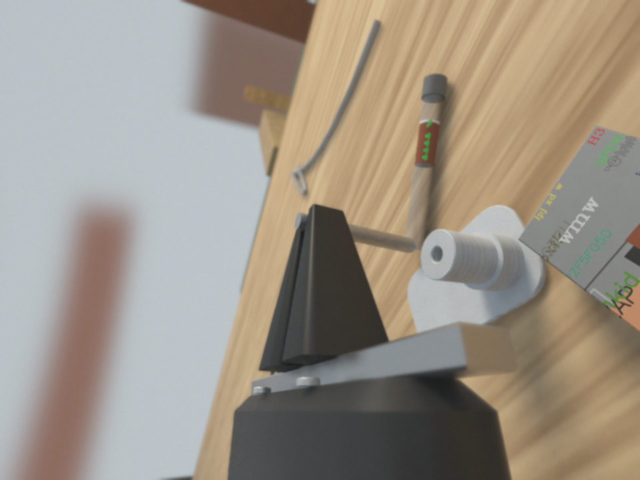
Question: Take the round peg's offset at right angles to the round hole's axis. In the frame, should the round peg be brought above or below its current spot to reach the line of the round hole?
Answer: Below
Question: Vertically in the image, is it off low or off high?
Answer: High
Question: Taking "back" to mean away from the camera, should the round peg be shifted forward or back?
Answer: forward
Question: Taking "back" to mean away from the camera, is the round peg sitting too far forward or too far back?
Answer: too far back
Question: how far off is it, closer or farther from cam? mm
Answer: farther, 1 mm
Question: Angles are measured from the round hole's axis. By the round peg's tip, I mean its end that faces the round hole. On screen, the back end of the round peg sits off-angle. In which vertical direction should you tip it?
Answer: Down
